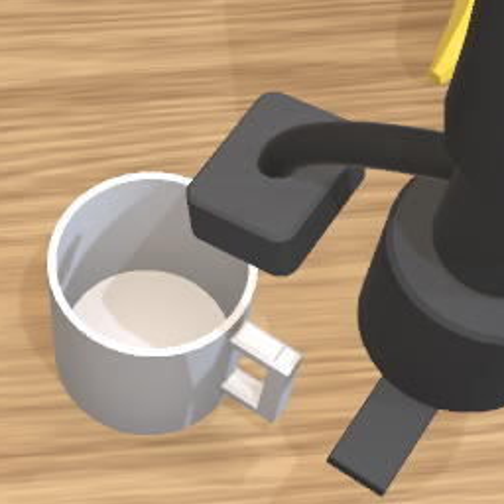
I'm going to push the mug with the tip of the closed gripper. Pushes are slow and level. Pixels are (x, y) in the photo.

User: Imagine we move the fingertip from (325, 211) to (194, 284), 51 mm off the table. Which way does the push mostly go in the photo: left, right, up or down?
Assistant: left

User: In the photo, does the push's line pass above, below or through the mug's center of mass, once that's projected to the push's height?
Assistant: Through it

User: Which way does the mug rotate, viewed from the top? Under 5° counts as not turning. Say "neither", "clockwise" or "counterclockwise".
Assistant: neither
